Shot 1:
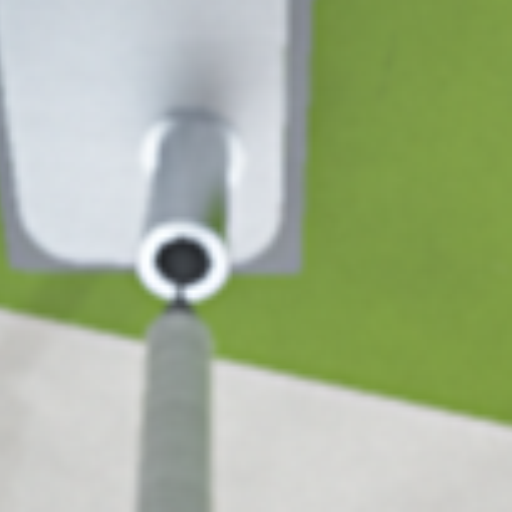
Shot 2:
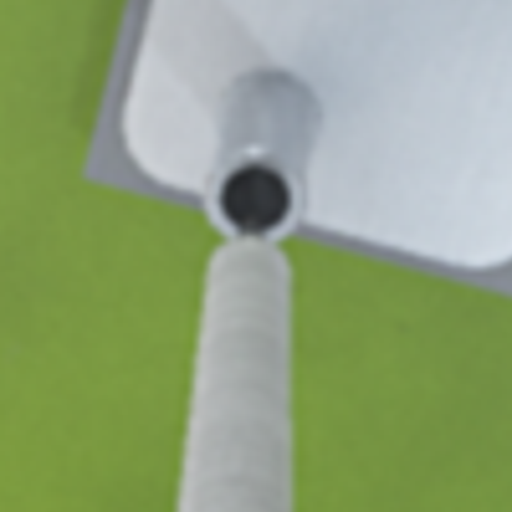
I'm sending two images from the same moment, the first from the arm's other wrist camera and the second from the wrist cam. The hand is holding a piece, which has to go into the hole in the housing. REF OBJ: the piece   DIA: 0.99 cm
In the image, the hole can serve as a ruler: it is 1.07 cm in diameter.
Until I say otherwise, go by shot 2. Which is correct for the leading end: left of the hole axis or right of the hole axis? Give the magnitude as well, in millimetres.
0.0 mm
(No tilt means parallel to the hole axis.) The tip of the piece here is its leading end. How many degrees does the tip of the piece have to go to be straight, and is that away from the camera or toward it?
3°, away from the camera
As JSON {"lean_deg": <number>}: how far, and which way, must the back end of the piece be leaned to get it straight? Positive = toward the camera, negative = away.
{"lean_deg": 3}
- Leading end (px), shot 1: (180, 288)
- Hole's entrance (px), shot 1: (182, 262)
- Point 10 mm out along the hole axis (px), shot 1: (179, 297)
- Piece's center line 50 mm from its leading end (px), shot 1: (174, 499)
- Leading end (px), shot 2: (251, 220)
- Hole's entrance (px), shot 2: (255, 199)
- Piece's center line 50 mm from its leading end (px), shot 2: (239, 450)
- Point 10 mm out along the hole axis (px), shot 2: (250, 226)
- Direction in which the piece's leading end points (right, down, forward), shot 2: [-0.02, -0.30, 0.95]
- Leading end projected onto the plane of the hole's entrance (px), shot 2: (255, 199)
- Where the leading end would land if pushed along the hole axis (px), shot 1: (182, 262)
